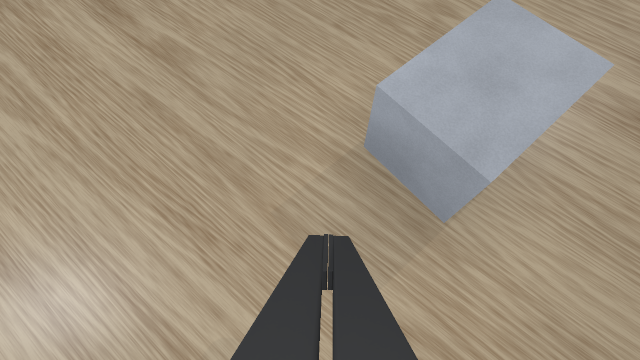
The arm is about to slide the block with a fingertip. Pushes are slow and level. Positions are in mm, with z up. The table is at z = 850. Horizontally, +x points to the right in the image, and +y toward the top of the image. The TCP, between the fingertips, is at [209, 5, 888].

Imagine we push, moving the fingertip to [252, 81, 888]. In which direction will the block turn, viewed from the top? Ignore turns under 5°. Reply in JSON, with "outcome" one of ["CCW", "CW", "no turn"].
{"outcome": "CW"}

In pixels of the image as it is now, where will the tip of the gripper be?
[423, 72]
